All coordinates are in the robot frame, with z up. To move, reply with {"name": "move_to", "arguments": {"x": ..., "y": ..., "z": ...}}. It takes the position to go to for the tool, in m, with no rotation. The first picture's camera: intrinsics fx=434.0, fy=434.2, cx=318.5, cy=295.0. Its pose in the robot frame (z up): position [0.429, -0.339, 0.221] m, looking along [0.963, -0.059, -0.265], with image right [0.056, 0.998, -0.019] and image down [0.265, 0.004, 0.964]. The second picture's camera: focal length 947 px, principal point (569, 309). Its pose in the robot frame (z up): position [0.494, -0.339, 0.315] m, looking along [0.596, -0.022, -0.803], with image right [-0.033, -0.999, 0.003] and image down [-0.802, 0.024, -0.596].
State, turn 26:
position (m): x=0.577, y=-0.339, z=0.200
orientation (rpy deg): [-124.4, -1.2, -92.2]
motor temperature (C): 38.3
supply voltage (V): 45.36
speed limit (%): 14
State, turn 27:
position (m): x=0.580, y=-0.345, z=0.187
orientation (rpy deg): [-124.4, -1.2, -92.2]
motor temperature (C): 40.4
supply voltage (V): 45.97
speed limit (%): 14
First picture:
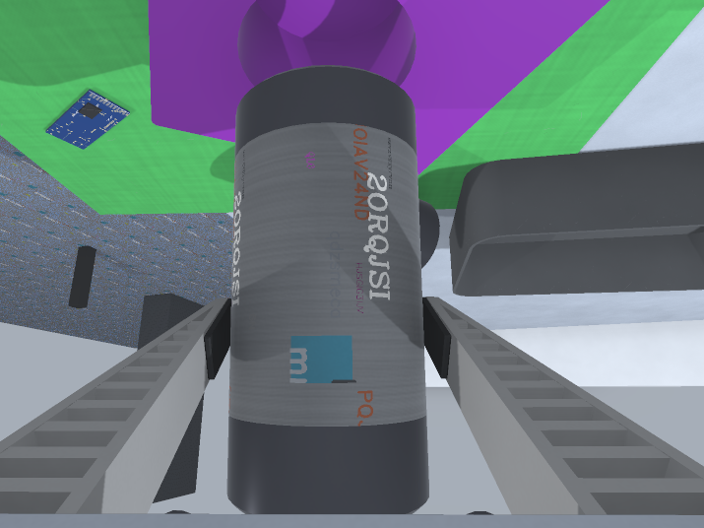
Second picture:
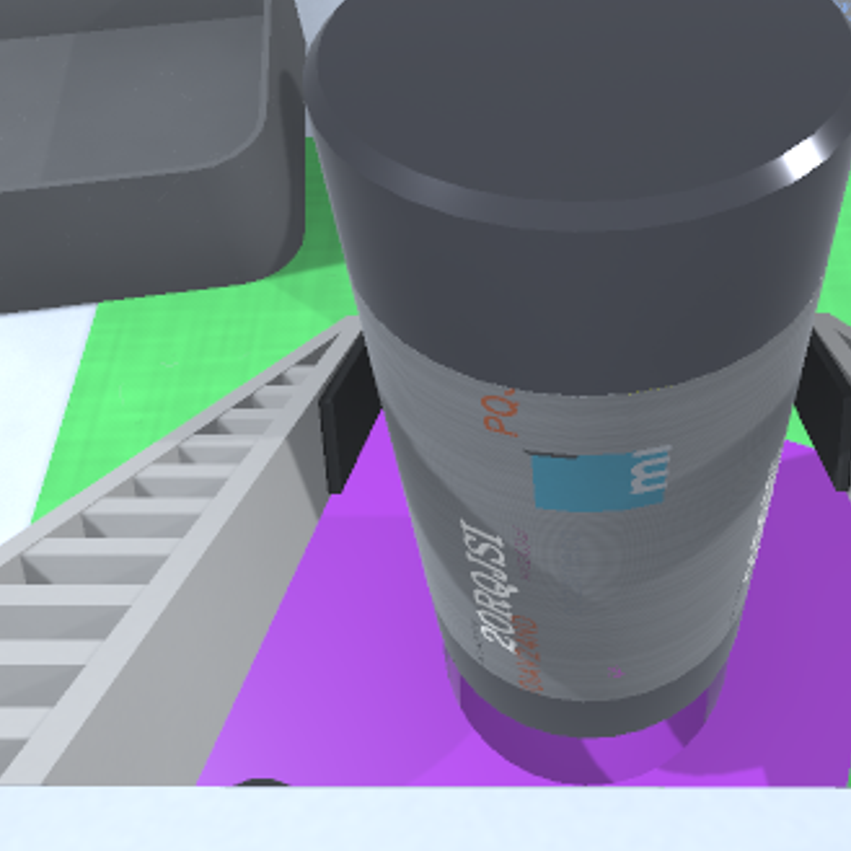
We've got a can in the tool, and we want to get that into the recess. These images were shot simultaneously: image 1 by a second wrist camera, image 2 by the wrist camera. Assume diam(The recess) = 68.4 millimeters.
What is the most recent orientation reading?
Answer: [-124.4, -1.2, -92.2]
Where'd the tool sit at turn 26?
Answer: x=0.577, y=-0.339, z=0.200
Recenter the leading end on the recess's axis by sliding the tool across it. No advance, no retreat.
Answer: {"name": "move_to", "arguments": {"x": 0.580, "y": -0.345, "z": 0.187}}
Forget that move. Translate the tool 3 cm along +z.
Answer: {"name": "move_to", "arguments": {"x": 0.580, "y": -0.345, "z": 0.217}}
